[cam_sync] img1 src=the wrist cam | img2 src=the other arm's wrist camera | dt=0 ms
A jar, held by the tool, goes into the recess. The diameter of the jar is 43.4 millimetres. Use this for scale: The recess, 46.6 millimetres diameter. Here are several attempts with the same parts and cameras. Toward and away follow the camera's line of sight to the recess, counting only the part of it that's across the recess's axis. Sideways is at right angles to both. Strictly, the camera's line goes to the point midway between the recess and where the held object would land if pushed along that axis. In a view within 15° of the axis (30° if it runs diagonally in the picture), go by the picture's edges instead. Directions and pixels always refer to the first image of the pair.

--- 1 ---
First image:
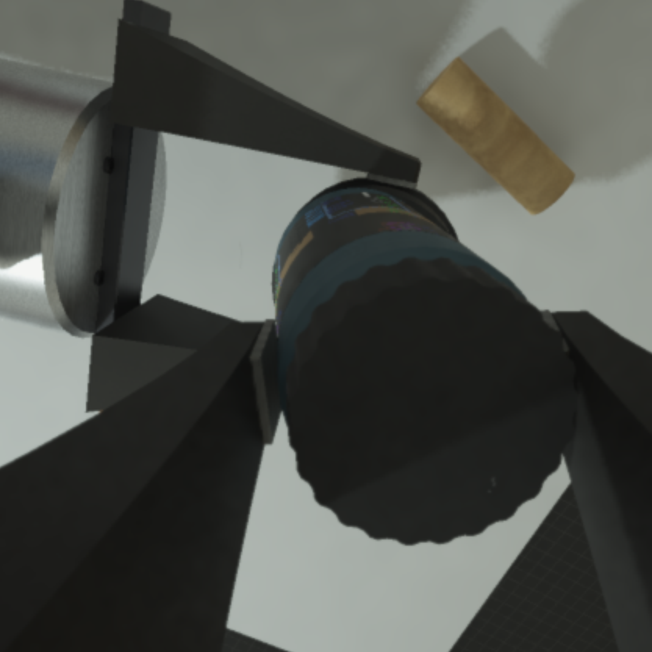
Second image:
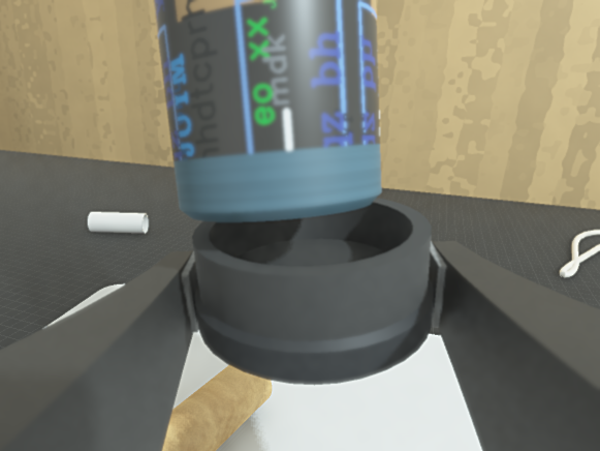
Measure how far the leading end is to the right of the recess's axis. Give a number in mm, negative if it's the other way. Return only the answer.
-3
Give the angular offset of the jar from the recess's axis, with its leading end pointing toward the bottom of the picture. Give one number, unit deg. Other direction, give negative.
-1
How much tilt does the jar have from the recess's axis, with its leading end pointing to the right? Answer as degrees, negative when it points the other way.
-11
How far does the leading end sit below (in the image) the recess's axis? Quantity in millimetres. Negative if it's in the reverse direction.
-7
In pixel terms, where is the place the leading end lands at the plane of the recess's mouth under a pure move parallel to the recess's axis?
(356, 264)
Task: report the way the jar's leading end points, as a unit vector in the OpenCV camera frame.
[-0.11, -0.31, 0.94]

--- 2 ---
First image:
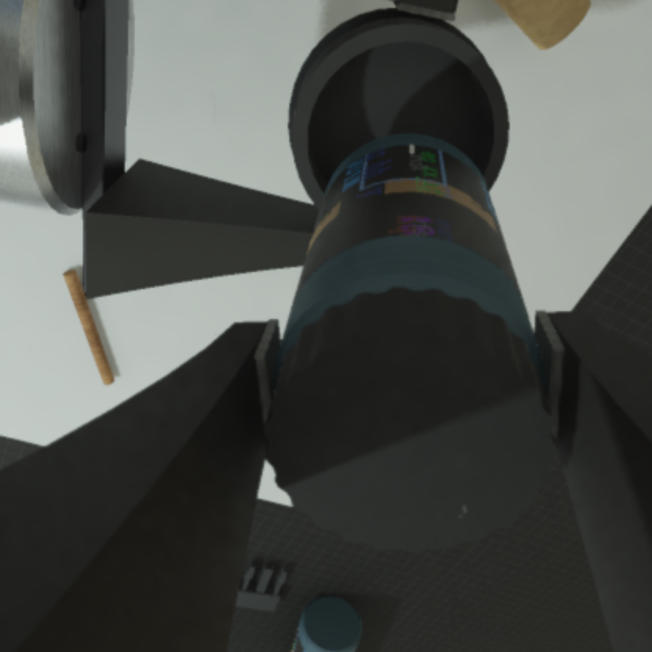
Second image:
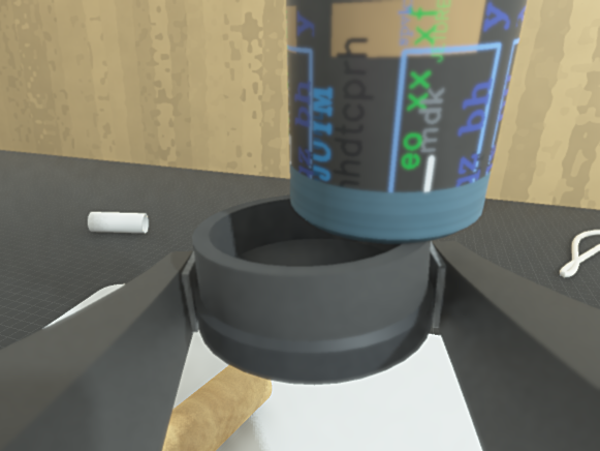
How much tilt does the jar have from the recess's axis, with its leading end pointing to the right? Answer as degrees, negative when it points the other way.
+6
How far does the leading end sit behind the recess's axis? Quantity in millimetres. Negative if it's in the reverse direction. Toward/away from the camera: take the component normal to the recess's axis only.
+18
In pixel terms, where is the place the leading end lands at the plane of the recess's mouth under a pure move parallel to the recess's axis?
(404, 211)
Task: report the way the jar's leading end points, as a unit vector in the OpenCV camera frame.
[0.08, -0.52, 0.85]
